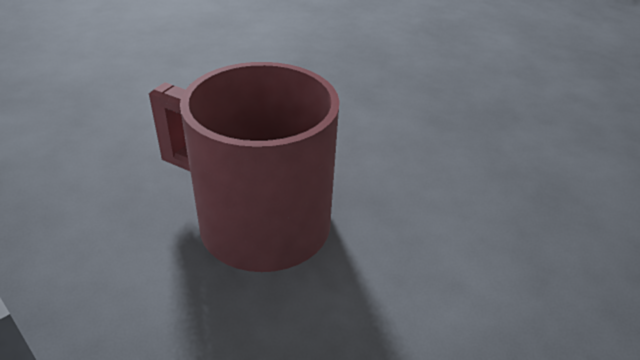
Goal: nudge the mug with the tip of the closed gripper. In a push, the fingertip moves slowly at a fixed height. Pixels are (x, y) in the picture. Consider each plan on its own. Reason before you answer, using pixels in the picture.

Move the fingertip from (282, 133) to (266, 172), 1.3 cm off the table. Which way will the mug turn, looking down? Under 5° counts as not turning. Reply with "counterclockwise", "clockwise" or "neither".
Center of mass: (253, 170)
The line of the push goes through the center of mass.
That leaves almost no lever to turn it.
Answer: neither

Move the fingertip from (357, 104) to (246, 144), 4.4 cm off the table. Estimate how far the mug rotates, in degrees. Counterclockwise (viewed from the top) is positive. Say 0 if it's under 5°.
Center of mass: (253, 170)
Looking along the push, its line passes 0.6 cm right of the center of mass.
Pushing on the right turns it counterclockwise.
Answer: 16

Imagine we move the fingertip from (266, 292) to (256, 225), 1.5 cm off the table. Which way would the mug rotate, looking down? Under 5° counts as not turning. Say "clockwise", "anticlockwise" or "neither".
Center of mass: (253, 170)
Looking along the push, its line passes 0.1 cm left of the center of mass.
That leaves almost no lever to turn it.
Answer: neither
